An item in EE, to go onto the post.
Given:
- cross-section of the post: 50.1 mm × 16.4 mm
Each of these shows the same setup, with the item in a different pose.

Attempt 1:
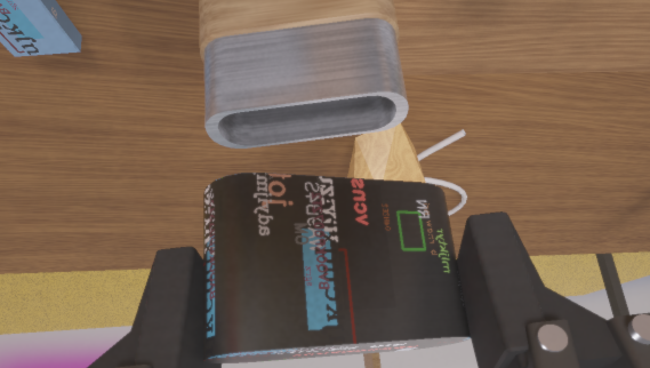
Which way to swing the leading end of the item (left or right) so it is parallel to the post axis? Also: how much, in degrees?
left, 1°
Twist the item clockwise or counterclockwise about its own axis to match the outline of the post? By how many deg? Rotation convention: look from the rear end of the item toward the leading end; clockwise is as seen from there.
counterclockwise, 20°
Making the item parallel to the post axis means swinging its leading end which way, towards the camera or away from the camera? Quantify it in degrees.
towards, 1°
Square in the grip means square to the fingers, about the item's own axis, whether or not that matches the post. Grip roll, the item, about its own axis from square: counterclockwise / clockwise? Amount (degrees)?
clockwise, 20°
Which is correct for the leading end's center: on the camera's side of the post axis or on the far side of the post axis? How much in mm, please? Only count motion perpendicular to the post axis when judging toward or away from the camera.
camera's side, 0.3 mm
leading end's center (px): [331, 199]

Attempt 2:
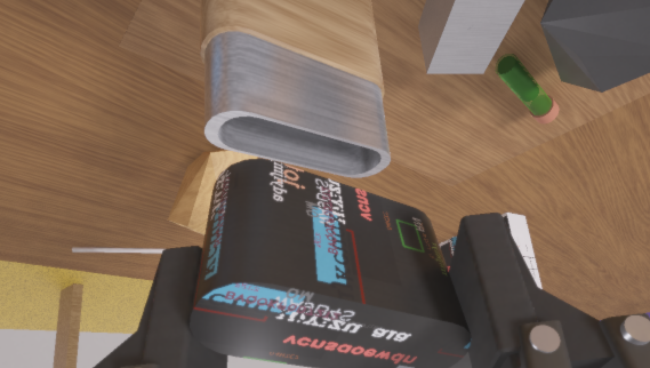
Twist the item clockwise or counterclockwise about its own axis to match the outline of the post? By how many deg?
clockwise, 5°
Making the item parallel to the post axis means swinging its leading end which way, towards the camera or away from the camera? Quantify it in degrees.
towards, 26°
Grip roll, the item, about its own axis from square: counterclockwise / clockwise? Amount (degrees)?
clockwise, 31°
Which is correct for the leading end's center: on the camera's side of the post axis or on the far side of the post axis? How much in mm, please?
far side, 1.9 mm
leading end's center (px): [329, 219]

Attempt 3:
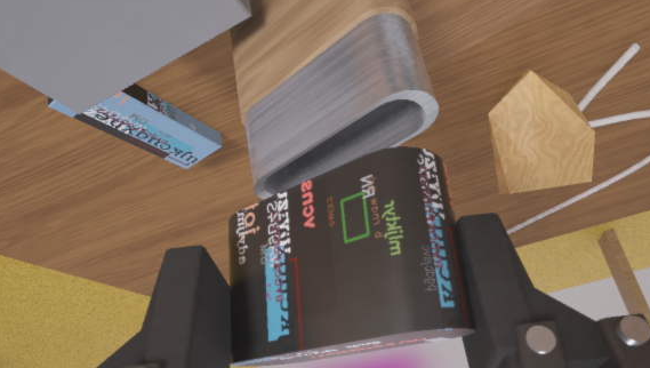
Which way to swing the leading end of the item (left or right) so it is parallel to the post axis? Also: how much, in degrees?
left, 6°
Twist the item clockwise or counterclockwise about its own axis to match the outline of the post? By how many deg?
counterclockwise, 1°
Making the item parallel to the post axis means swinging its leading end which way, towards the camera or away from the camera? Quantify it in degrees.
away, 3°
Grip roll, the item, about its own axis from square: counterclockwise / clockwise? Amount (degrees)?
counterclockwise, 32°
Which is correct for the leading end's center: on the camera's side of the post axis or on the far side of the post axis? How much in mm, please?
far side, 2.9 mm
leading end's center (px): [328, 200]

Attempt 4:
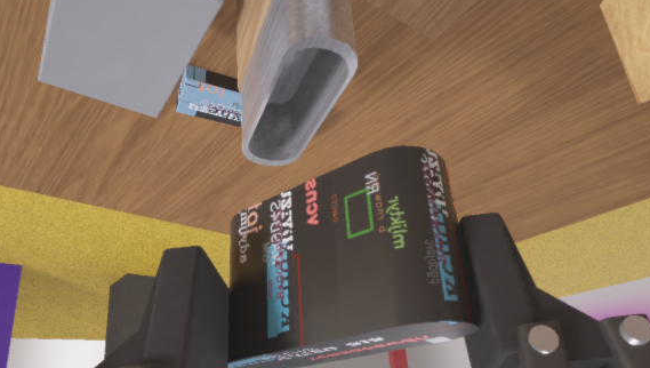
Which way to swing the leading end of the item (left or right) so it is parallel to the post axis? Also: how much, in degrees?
left, 1°
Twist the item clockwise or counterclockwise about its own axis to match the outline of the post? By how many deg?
counterclockwise, 30°
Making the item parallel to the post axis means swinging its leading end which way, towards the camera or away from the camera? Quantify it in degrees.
towards, 2°
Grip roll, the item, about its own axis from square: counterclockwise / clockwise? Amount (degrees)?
counterclockwise, 30°
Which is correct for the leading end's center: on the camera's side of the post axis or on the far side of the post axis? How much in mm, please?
far side, 1.5 mm
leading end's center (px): [331, 202]

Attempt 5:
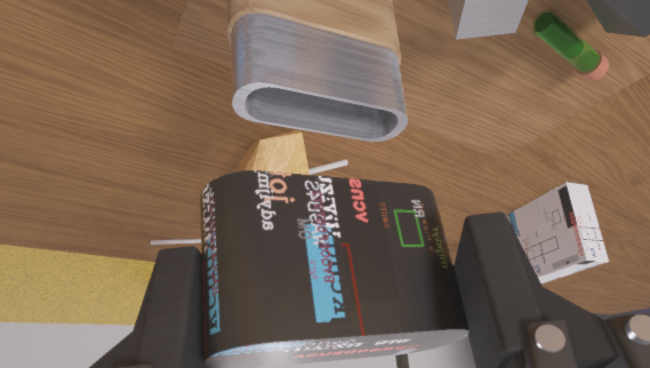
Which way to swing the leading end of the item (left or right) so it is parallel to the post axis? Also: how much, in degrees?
right, 3°
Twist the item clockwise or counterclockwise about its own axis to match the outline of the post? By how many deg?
clockwise, 2°
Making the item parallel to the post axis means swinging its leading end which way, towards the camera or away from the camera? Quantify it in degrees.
towards, 6°
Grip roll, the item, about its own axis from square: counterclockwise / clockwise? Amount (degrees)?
clockwise, 25°
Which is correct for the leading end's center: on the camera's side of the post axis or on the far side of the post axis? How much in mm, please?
camera's side, 8.8 mm
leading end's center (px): [326, 203]

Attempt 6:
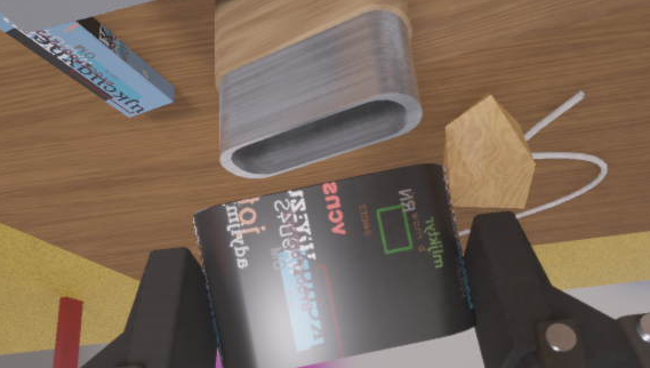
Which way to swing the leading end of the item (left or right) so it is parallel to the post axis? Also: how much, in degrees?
right, 7°
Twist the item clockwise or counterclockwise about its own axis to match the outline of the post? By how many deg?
counterclockwise, 21°
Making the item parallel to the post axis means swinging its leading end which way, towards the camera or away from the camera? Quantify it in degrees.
away, 16°
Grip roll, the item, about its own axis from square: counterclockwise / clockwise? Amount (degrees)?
clockwise, 1°
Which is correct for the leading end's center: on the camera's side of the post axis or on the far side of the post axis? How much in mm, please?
far side, 0.4 mm
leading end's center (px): [319, 193]

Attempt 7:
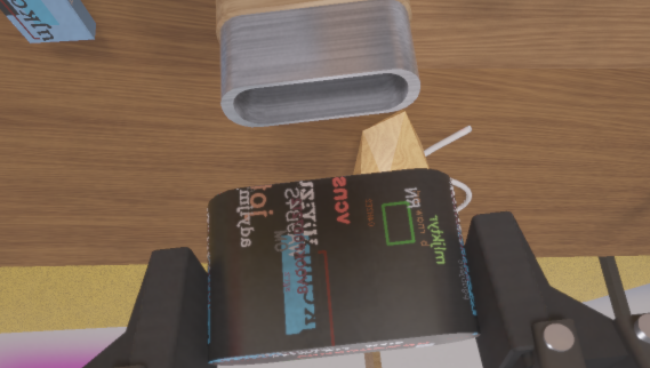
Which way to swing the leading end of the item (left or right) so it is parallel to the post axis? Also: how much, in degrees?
0°
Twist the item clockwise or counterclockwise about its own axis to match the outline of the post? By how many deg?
0°
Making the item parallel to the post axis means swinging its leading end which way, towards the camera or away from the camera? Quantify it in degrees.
0°
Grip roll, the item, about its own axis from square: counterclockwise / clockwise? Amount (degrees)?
0°
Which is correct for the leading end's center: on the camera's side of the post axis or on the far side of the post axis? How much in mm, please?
0.0 mm
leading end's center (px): [330, 199]

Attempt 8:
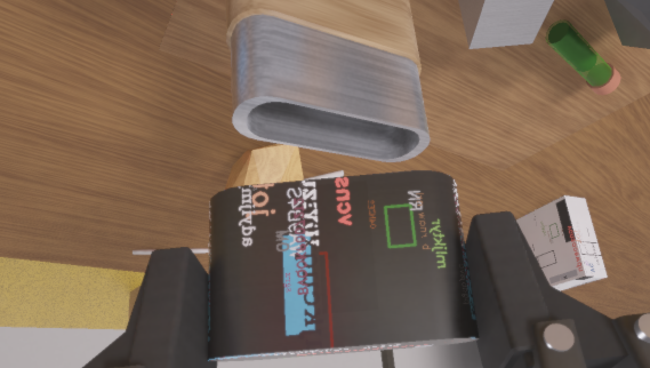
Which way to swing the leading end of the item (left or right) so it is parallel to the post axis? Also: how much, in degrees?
left, 1°
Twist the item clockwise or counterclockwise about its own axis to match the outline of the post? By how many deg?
clockwise, 29°
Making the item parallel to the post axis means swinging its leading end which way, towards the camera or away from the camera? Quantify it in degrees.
away, 2°
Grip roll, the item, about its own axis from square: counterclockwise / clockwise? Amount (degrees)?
0°
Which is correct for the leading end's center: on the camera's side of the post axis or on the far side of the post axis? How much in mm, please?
far side, 1.0 mm
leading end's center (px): [333, 198]
